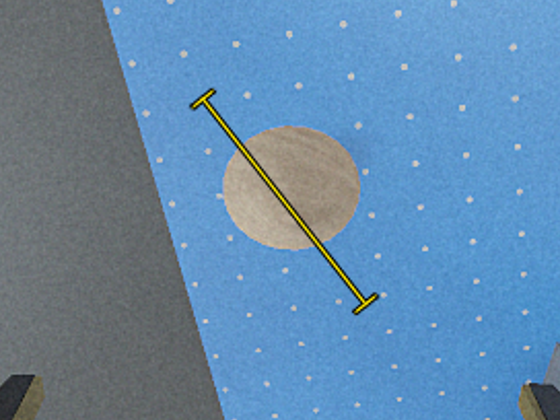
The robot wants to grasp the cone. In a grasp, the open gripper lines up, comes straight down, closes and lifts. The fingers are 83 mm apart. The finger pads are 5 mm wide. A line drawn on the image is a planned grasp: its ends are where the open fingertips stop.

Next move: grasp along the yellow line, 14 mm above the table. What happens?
It slips out of the fingers as they lift.
